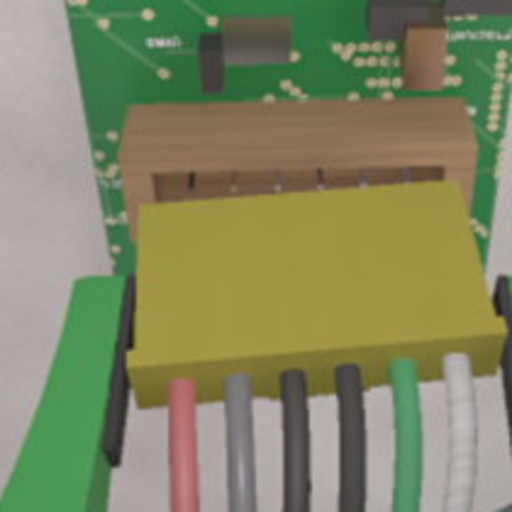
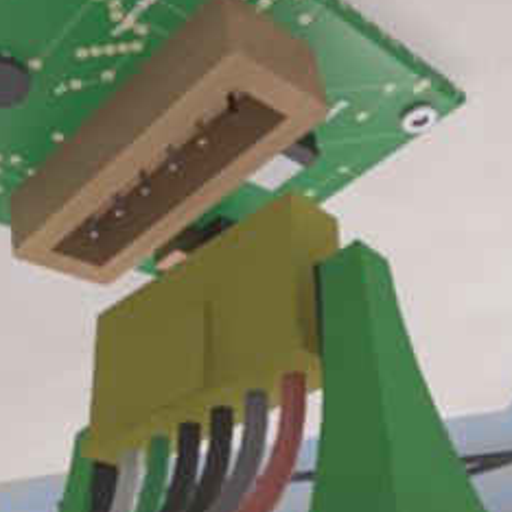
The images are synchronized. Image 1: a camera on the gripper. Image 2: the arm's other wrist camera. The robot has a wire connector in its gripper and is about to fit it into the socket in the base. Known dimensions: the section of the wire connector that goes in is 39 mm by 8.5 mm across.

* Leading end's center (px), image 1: [300, 212]
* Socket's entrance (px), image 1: [299, 194]
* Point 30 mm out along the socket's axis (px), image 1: [305, 373]
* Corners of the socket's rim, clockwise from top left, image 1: [151, 172], [445, 165], [440, 215], [157, 222]
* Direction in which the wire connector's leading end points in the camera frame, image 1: [-0.11, -0.70, 0.71]
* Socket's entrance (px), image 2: [159, 188]
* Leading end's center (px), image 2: [207, 268]
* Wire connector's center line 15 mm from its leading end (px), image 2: [206, 366]
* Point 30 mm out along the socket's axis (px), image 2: [189, 389]
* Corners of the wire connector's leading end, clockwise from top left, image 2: [96, 313], [290, 186], [338, 216], [143, 333]
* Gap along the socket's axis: 10.6 mm
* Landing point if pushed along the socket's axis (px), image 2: [196, 204]
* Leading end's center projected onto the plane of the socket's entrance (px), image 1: [298, 157]
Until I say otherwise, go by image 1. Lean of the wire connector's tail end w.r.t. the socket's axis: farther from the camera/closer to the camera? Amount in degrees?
8 deg farther
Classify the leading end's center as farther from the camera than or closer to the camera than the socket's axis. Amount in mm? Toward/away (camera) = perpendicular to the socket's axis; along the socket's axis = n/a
6.6 mm closer
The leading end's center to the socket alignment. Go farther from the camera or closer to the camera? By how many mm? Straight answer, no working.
6.6 mm farther
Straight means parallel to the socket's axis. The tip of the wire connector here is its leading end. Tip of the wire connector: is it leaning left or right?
Left.
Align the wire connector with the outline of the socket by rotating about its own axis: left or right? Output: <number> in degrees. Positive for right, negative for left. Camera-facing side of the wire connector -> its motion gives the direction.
0
